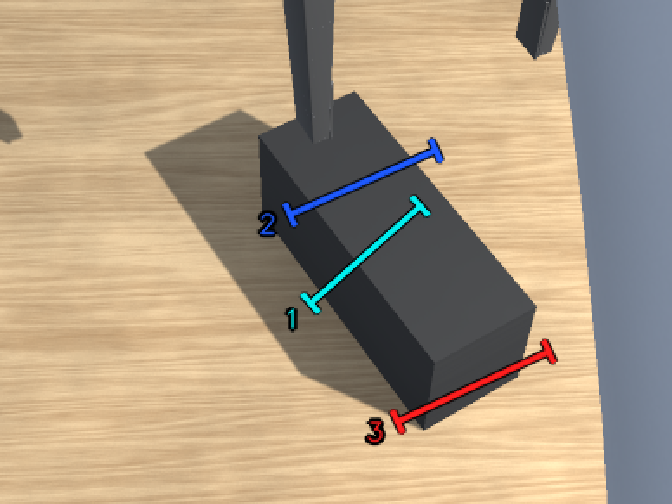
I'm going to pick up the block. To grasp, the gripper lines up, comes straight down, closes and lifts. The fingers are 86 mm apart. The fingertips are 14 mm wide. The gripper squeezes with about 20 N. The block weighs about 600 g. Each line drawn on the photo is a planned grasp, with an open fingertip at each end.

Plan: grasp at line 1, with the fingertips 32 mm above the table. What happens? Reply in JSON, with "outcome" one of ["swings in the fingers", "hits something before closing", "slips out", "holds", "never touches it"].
{"outcome": "holds"}
